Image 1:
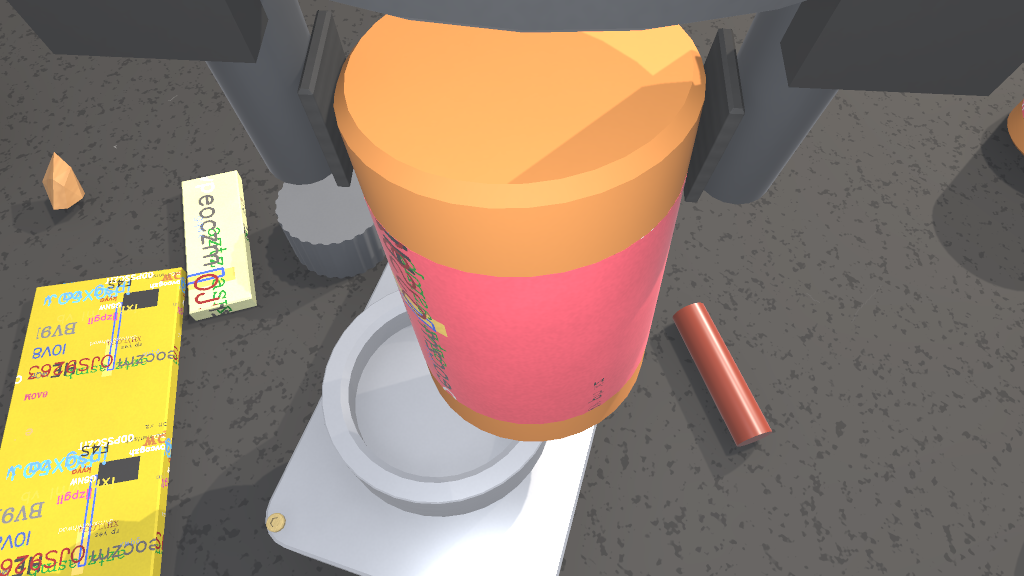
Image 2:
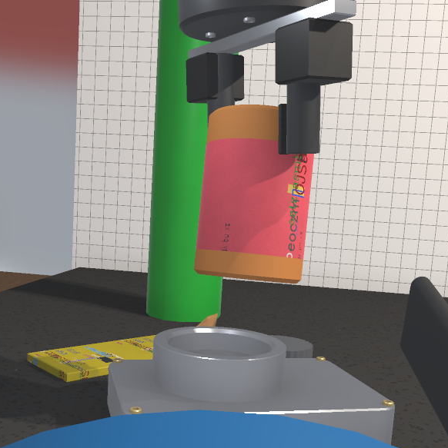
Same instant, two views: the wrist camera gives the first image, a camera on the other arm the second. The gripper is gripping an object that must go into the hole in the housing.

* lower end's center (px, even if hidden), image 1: (534, 342)
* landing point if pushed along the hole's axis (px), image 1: (527, 395)
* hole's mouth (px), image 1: (440, 381)
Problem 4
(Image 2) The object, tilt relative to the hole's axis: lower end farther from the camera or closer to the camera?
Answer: closer
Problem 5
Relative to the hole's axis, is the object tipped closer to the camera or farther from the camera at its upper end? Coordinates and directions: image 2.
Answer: farther
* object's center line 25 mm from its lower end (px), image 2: (251, 227)
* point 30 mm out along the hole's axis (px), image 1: (431, 339)
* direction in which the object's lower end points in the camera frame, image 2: [-0.10, 0.99, 0.02]
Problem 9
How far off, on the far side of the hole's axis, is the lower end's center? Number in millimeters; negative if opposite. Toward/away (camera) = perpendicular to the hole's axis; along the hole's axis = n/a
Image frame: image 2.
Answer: -24.1
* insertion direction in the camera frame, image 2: [-0.06, 0.99, 0.14]
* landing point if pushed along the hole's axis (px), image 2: (241, 354)
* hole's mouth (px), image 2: (219, 341)
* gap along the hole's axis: 38.4 mm
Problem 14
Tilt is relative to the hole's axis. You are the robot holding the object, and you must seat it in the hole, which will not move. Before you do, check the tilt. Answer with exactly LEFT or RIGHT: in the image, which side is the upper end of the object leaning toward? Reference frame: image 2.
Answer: RIGHT
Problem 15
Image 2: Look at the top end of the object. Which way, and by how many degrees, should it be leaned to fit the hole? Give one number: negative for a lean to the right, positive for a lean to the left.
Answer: +2°
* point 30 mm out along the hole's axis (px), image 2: (223, 286)
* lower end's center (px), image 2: (246, 278)
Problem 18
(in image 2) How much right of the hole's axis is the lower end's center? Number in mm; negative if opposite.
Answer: 11.6
